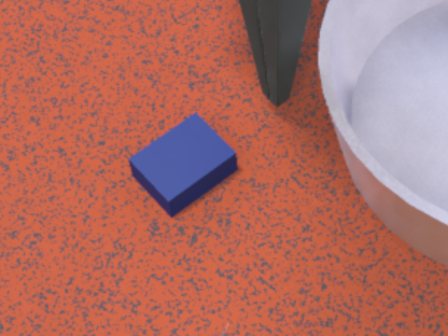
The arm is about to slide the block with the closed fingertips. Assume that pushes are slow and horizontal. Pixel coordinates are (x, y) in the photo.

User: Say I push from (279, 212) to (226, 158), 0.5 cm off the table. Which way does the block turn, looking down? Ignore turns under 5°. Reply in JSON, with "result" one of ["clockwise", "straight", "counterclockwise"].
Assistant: {"result": "counterclockwise"}
